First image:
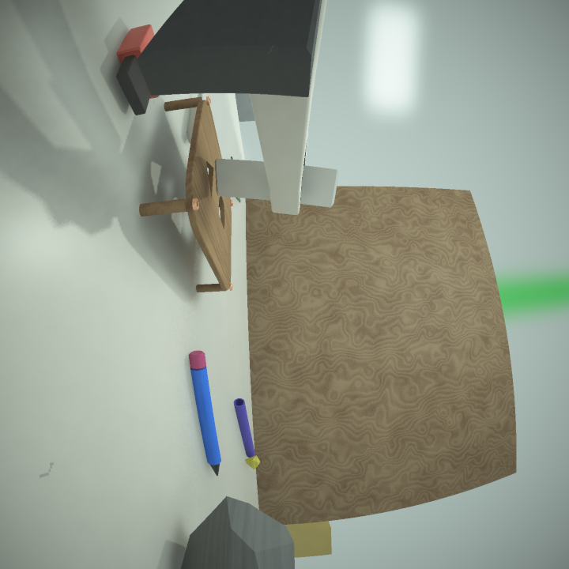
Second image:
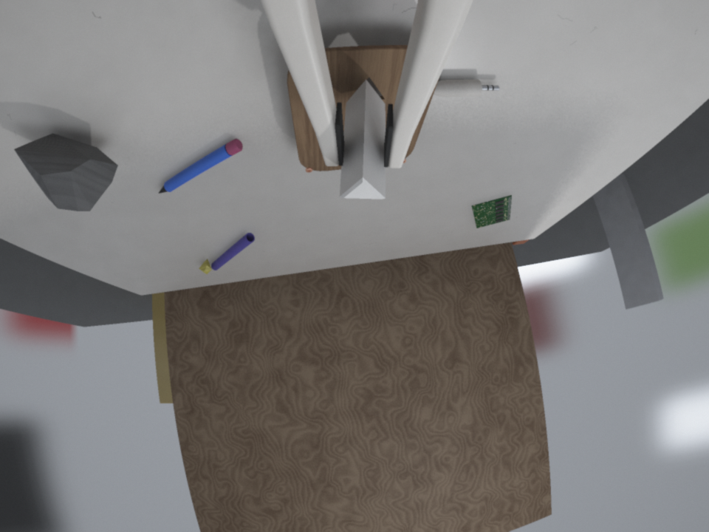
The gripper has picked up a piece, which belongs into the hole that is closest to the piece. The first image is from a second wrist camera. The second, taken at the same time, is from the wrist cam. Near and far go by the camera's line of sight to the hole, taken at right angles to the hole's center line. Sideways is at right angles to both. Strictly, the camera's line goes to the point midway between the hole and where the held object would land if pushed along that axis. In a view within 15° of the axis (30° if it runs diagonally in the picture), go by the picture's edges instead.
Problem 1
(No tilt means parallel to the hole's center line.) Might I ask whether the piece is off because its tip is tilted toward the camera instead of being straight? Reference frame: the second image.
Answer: No
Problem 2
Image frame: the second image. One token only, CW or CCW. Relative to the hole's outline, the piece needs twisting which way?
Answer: CW
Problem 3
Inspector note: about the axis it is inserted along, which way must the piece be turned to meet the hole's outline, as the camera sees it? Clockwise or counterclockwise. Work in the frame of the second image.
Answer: clockwise
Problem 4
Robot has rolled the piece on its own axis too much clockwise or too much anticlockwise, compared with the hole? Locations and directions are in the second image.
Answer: anticlockwise
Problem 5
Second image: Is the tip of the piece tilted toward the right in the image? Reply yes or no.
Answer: yes
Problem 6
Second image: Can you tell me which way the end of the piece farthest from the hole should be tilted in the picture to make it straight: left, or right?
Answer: Right
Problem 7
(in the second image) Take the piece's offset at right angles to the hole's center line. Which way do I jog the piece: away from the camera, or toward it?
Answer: away
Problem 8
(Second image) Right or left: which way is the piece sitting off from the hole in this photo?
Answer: left
